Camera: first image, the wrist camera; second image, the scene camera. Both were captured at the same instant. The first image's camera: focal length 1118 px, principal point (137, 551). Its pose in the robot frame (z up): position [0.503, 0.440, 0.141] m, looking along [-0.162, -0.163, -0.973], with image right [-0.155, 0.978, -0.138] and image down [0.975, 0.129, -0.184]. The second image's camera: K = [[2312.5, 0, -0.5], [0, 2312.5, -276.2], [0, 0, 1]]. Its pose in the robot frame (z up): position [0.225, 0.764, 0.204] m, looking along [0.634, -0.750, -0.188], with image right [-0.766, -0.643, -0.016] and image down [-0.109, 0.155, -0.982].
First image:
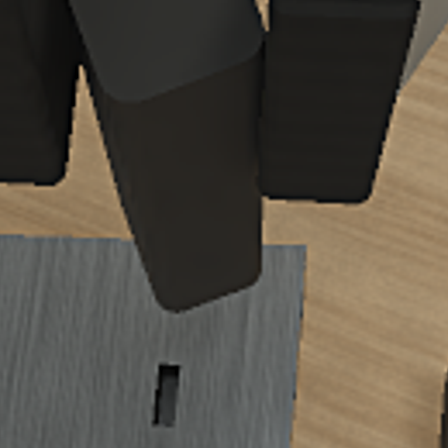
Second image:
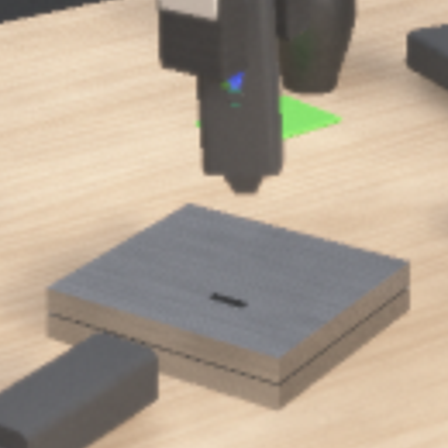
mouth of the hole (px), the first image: (166, 395)
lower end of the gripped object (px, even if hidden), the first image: (193, 253)
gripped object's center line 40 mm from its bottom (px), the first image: (158, 17)
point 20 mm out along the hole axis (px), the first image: (144, 334)
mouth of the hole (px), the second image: (227, 300)
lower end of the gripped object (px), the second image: (245, 193)
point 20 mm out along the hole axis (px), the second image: (228, 202)
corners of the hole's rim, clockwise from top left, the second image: (206, 298), (214, 293), (249, 303), (241, 308)
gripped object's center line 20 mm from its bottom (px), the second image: (238, 91)
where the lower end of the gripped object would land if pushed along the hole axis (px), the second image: (245, 318)
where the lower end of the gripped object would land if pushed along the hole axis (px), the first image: (211, 344)

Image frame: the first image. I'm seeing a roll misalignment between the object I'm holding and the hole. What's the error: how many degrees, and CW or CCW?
24.7° CCW

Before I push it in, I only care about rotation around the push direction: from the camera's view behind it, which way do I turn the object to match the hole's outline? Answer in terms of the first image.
Clockwise

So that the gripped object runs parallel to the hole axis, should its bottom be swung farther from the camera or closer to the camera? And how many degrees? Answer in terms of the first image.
closer, 3.8°

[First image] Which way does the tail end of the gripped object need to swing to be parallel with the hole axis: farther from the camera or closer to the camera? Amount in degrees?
farther, 3.8°

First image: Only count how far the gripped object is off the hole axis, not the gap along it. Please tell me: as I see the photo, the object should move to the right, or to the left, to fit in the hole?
To the left

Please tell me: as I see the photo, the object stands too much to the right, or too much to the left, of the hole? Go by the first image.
Too much to the right

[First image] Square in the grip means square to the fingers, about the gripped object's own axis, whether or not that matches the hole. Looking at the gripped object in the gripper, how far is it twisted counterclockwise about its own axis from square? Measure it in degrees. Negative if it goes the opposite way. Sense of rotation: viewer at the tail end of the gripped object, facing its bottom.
24.9

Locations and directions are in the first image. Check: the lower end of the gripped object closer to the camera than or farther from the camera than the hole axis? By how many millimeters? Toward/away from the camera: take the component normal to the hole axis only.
farther, 5 mm

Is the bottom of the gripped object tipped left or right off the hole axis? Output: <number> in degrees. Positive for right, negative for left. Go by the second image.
3.9

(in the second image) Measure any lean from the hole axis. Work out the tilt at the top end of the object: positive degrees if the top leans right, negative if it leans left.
-3.9°
